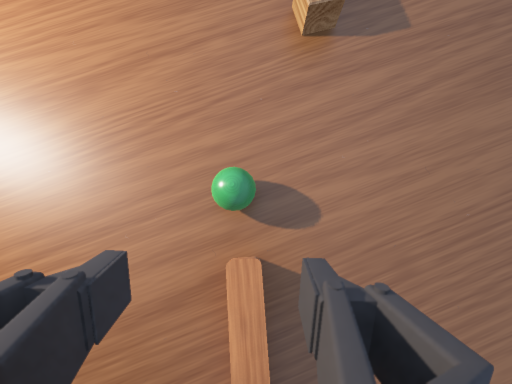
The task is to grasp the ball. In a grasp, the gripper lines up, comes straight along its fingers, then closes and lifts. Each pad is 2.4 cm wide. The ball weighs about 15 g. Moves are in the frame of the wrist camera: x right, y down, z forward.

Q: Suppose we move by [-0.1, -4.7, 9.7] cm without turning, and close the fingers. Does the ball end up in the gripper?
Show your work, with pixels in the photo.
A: Open fingertips: [188, 178] and [278, 181]
Their height above the table: 2.5 cm
Way in: clear.
The fingers overlap it by 1.5 cm from their tips.
Width at the pads: 3.5 cm
Once gripped, the pads press on it about 10° from head-on.
Weight: about 15 g
Center of mass: [233, 188]
The pads can hold that.
Answer: Yes.

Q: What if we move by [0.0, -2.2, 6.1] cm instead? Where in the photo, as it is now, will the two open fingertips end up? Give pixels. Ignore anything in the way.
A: [175, 212] and [284, 216]

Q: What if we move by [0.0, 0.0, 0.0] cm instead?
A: [129, 275] and [300, 281]
